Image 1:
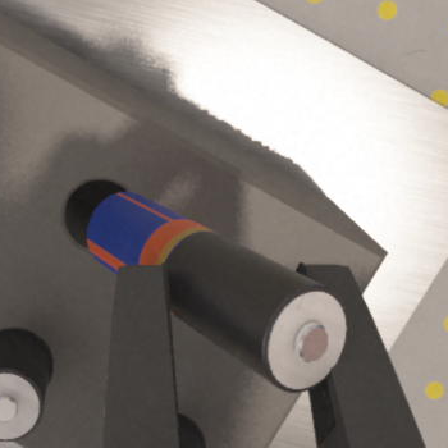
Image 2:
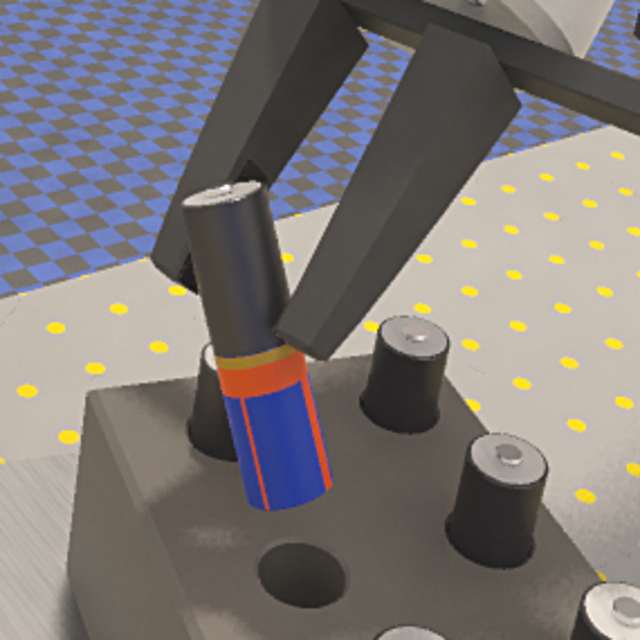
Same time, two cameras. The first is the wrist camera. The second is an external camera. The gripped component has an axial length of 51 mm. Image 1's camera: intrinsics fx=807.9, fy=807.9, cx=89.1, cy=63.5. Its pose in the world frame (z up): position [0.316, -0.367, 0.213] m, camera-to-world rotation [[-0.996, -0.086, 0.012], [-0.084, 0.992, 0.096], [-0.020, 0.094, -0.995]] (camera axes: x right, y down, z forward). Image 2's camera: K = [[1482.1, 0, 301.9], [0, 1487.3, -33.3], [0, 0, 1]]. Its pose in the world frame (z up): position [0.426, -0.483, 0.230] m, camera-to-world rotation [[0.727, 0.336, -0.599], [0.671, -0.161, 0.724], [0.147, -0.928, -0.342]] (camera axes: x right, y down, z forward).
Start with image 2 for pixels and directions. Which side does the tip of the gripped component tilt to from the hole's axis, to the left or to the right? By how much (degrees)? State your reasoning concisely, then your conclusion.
Tip at (290, 492)
50 mm back along its center line: (221, 193)
If it were straight, that would be at (338, 224)
The difference has a component of 124.7 px to the left
At about 6.39 px/mm, that's 124.7 / 6.39 = 19.5 mm
Its tail end leans asin(19.5 / 50) = 23° that way, so its tip points to the right
So: Right, 23 degrees

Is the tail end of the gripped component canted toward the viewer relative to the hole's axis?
No
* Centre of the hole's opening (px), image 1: (100, 216)
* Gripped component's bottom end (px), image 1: (120, 229)
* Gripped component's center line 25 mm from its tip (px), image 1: (198, 275)
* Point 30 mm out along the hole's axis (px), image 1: (99, 267)
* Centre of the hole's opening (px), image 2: (302, 571)
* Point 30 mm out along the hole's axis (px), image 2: (330, 422)
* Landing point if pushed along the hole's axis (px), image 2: (277, 565)
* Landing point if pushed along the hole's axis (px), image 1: (119, 207)
